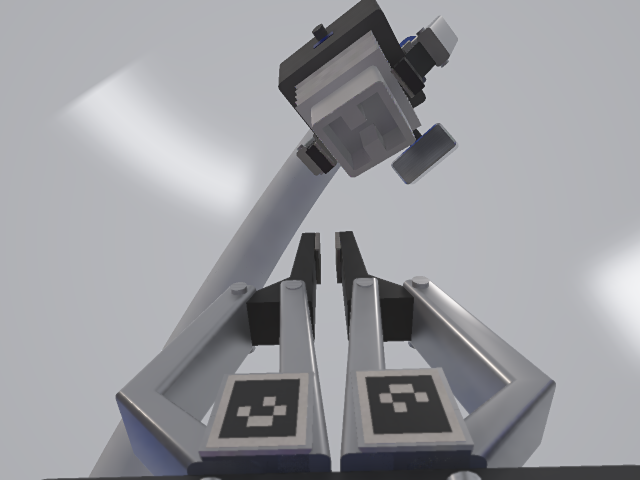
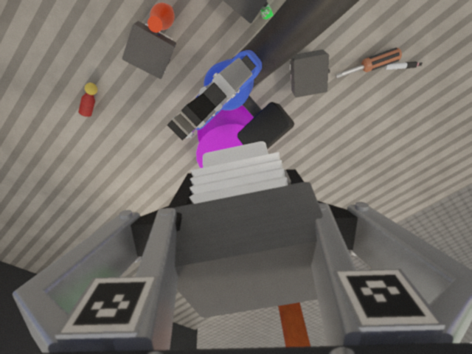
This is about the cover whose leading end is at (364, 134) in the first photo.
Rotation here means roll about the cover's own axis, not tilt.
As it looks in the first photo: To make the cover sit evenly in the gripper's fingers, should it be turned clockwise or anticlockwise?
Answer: anticlockwise

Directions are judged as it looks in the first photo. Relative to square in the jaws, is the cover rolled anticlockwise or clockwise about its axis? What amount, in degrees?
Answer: 8.7° clockwise

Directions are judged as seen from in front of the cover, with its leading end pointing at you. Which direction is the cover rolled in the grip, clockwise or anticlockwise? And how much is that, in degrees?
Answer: 8.7° clockwise

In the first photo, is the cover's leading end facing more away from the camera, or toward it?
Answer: toward
